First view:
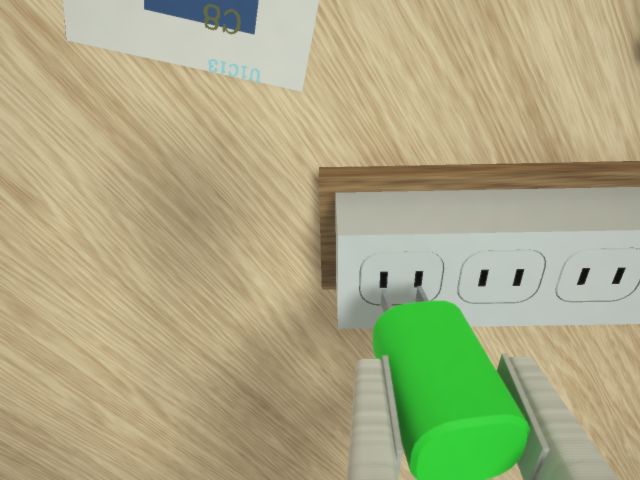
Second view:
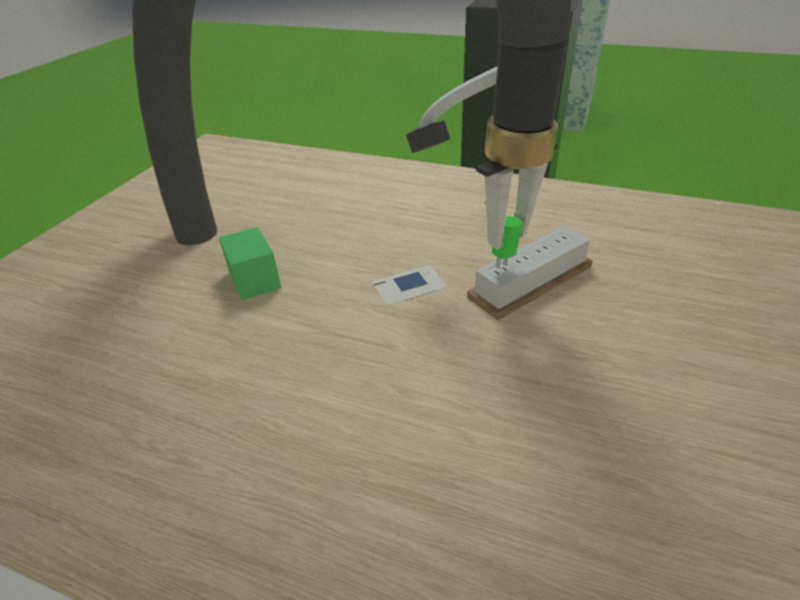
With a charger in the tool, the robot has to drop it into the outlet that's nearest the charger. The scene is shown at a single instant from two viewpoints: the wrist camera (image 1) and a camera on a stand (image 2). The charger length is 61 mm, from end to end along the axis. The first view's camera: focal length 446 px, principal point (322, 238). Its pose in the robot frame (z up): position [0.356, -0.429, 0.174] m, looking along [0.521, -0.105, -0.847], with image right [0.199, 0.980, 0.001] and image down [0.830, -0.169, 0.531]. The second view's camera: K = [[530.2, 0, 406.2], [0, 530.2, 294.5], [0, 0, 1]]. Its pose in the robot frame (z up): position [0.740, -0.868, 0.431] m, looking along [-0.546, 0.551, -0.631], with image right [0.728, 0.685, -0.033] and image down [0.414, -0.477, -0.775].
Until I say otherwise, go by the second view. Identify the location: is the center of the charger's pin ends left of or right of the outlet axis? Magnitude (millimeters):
0 mm
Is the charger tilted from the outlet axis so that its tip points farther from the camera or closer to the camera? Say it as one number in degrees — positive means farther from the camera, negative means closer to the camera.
-6
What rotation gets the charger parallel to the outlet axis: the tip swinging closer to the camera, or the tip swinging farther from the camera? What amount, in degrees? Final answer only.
6° farther
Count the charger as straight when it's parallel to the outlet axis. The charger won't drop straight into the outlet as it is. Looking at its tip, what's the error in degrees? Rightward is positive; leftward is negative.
-5°
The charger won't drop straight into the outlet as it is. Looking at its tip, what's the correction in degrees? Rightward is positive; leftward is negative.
+5°
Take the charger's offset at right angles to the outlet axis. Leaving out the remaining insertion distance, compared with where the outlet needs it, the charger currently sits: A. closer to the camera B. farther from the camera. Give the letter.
A
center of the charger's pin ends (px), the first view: (400, 294)
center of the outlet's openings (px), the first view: (401, 279)
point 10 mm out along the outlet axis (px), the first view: (405, 297)
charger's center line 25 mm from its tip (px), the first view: (423, 345)
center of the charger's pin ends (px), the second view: (501, 266)
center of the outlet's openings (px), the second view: (500, 270)
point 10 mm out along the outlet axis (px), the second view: (501, 264)
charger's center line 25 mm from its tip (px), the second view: (504, 248)
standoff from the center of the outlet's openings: 7 mm
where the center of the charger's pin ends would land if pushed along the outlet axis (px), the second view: (500, 271)
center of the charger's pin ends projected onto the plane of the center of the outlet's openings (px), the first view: (397, 281)
